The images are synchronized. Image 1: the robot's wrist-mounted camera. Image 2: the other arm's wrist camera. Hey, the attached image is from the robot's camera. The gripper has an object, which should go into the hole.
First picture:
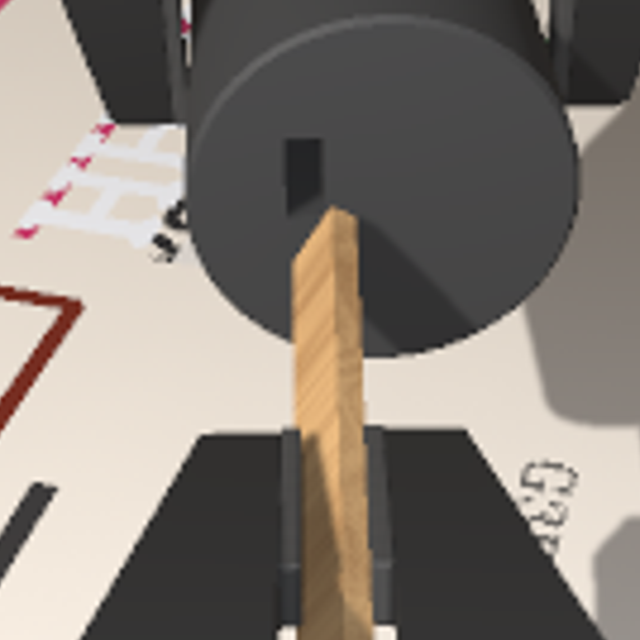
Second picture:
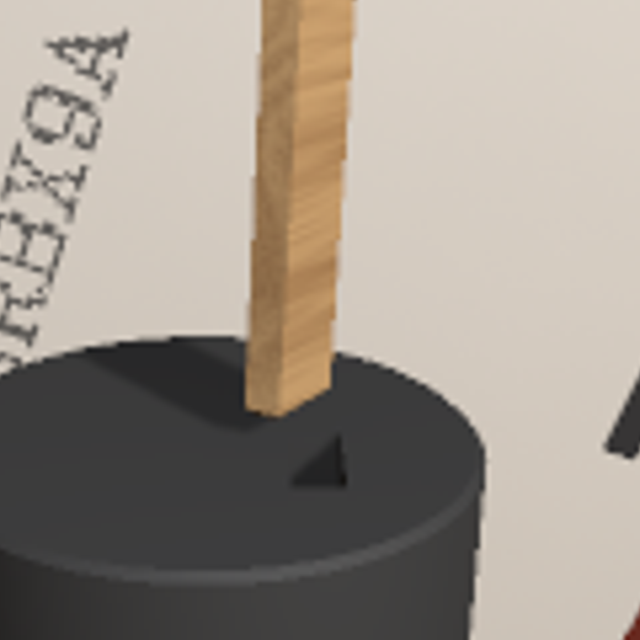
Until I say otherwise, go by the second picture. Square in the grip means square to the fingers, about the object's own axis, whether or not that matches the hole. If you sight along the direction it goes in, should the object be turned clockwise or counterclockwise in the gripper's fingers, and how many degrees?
Counterclockwise, 30.7 degrees

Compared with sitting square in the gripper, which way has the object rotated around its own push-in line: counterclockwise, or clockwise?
It has rotated clockwise, by 30.7 degrees.

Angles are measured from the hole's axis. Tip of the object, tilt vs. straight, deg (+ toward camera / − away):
4.5°

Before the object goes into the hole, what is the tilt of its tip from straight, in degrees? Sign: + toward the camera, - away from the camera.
+4.5°

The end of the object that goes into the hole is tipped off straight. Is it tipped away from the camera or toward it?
toward

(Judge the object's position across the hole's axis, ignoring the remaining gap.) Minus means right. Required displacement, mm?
-2.0 mm

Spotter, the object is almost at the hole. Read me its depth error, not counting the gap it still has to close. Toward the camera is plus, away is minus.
-5.3 mm

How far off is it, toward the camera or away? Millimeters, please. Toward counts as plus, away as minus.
-5.3 mm

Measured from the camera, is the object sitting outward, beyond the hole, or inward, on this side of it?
Outward

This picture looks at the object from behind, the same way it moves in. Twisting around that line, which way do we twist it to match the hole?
Counterclockwise.
